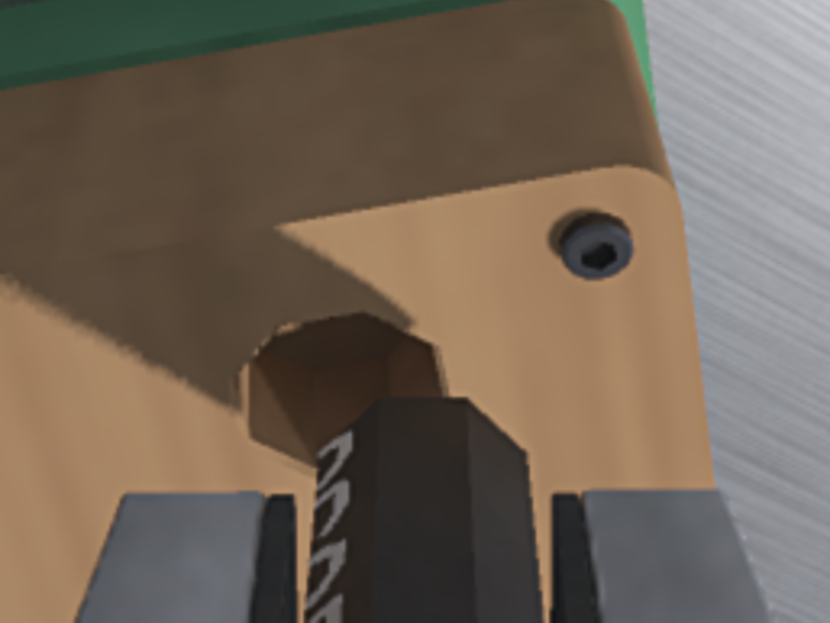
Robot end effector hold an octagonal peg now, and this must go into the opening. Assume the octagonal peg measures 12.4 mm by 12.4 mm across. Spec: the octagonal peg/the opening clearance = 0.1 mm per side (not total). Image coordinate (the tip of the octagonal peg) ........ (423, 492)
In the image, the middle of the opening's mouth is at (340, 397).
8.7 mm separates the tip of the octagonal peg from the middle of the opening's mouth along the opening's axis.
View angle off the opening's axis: 45°
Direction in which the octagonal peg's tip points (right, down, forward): [0.00, -0.21, 0.98]
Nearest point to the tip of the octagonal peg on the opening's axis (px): (348, 503)
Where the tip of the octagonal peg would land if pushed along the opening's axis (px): (411, 387)
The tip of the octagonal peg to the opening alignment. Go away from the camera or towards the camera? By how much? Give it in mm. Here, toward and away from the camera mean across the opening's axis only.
Away, 0.2 mm
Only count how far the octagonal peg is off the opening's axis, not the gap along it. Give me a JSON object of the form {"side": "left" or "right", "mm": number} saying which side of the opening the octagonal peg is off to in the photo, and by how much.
{"side": "right", "mm": 4.5}
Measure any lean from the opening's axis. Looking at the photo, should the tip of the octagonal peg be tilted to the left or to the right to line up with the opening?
To the left.
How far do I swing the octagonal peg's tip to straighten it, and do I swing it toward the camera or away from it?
19°, toward the camera
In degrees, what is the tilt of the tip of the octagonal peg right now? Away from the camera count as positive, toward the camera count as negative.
+19°
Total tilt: 19°
